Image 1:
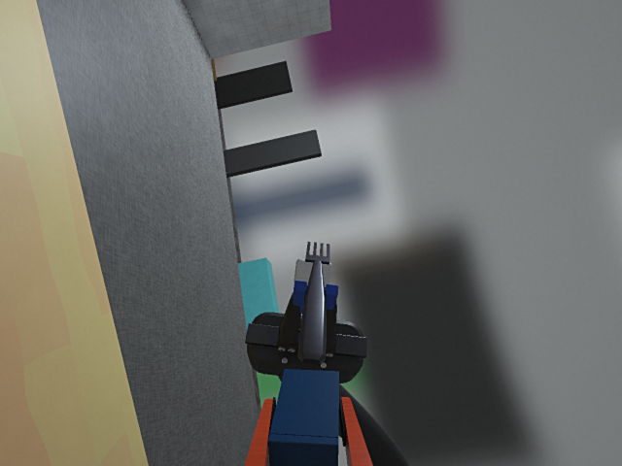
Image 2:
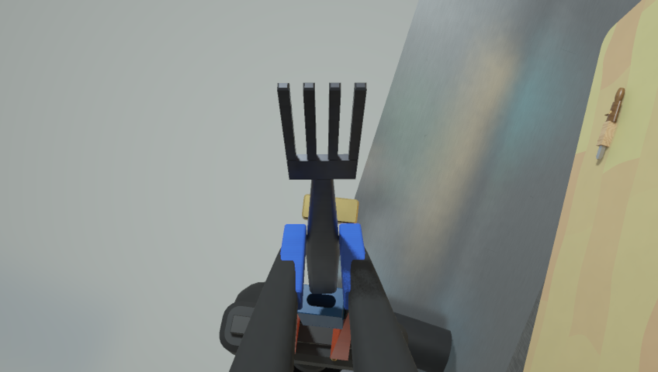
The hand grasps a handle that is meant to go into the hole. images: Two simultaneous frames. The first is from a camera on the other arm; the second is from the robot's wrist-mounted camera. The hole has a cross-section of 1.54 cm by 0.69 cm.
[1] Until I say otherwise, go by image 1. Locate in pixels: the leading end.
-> [311, 361]
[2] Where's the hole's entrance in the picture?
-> [311, 384]
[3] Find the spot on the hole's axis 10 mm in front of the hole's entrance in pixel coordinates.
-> [313, 369]
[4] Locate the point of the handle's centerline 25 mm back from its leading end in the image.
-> [313, 331]
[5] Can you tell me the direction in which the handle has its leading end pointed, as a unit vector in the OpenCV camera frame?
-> [-0.05, 0.35, -0.94]
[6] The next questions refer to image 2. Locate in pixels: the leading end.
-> [323, 290]
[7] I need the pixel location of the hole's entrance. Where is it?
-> [321, 300]
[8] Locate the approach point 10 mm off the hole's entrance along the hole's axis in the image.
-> [320, 296]
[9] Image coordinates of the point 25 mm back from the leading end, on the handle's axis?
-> [322, 275]
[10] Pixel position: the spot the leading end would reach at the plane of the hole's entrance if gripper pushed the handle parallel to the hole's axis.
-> [324, 296]
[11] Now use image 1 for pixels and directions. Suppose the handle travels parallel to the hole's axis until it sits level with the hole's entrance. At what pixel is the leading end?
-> [309, 379]
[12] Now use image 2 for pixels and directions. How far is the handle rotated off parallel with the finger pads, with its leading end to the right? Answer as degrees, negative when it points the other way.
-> 0.0
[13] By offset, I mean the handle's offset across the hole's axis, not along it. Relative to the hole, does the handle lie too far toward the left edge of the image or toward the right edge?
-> It lies too far toward the right edge.
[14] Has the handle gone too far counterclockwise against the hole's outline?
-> Yes
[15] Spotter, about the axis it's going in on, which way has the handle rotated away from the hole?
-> Counterclockwise
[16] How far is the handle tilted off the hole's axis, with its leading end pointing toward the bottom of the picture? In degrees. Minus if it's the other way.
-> +2.7
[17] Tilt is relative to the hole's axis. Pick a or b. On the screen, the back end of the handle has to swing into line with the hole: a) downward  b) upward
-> a
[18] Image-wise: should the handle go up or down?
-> Down
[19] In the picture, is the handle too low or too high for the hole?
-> It's too high in the picture.
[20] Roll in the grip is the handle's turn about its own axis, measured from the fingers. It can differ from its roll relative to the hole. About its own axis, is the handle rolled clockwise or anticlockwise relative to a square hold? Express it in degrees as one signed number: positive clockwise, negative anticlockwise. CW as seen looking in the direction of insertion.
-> 0.0
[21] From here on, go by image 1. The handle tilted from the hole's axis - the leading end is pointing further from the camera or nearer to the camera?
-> Further
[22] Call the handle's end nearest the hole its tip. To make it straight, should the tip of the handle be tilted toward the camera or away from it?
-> The tip should be tilted 2.7° toward the camera.
